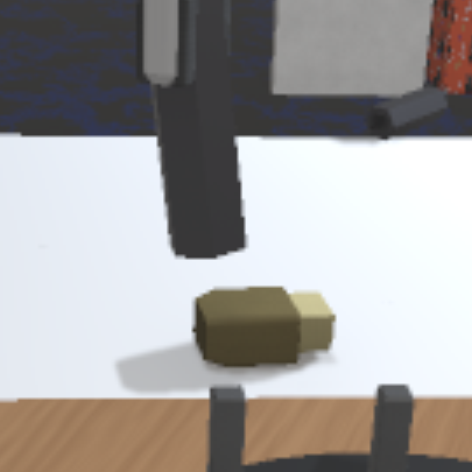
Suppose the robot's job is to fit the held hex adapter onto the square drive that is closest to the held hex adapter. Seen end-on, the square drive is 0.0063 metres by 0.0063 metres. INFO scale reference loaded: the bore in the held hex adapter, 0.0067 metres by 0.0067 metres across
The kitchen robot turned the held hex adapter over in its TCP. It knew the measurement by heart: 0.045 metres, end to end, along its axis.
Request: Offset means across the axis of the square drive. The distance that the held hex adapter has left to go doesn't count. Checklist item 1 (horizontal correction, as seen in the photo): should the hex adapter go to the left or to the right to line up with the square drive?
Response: Right

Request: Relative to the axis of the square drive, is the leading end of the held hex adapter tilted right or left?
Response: right

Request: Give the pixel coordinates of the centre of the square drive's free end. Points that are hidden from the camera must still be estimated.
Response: (228, 391)

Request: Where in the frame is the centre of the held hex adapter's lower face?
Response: (208, 248)

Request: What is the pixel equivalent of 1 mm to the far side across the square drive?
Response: 2.4

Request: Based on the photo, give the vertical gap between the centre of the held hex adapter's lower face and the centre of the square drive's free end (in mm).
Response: 28.6

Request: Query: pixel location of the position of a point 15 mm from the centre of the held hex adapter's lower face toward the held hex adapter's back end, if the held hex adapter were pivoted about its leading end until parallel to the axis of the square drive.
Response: (211, 166)

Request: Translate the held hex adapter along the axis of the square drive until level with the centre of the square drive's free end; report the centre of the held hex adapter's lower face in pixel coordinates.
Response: (203, 390)

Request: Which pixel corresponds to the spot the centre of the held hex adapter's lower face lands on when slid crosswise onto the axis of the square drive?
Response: (235, 249)
